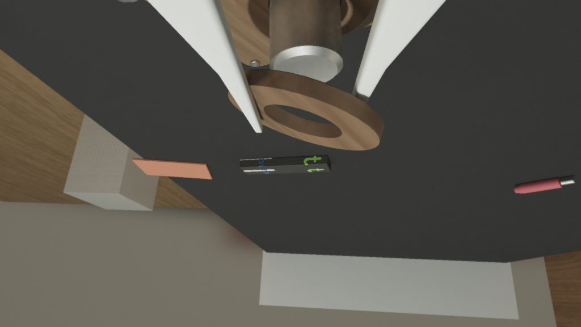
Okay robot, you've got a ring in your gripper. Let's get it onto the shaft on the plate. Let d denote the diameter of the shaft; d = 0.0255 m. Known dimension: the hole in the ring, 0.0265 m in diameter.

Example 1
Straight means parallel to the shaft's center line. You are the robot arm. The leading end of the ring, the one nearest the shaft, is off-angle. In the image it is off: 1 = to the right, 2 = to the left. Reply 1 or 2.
1
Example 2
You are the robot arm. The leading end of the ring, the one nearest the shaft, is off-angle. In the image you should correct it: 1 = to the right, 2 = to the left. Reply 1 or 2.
2
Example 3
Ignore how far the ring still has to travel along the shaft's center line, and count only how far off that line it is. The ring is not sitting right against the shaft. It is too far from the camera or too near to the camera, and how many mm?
Too near to the camera, by 3.5 mm.
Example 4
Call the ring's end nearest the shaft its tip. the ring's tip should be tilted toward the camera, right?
no
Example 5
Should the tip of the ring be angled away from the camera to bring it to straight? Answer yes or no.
yes
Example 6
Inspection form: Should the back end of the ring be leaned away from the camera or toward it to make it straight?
The back end should be leaned 5° toward the camera.
